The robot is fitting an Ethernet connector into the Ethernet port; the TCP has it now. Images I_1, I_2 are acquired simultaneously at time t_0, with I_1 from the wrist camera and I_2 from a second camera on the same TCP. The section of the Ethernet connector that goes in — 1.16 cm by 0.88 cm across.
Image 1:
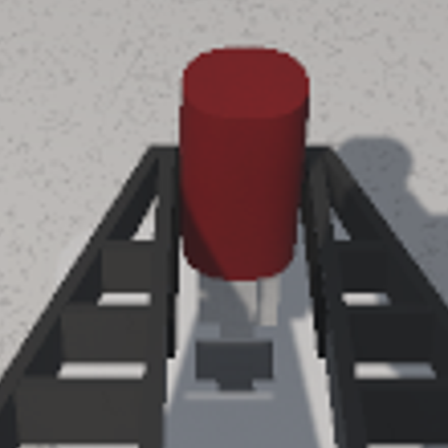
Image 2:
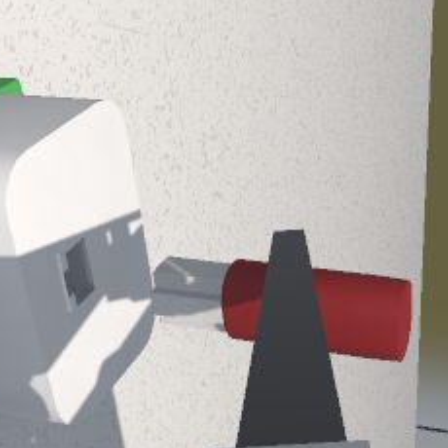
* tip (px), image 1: [235, 306]
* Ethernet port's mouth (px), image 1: [234, 360]
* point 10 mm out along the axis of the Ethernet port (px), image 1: [235, 326]
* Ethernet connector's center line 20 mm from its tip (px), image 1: [239, 224]
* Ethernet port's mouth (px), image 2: [80, 271]
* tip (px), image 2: [163, 289]
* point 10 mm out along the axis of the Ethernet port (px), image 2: [123, 277]
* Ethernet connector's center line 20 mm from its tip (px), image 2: [257, 301]
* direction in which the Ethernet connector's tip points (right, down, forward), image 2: [-0.95, -0.13, 0.27]
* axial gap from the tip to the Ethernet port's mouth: 20 mm
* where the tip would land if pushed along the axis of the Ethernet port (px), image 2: [73, 278]
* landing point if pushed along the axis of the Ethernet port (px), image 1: [234, 376]

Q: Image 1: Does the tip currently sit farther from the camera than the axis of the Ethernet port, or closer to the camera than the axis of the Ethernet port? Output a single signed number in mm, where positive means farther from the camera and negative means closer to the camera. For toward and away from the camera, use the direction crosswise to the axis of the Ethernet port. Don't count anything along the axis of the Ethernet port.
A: -3

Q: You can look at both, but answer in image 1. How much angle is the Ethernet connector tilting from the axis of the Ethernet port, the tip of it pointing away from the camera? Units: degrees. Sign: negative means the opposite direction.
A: 0

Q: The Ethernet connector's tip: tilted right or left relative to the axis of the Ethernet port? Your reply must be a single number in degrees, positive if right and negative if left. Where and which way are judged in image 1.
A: -1
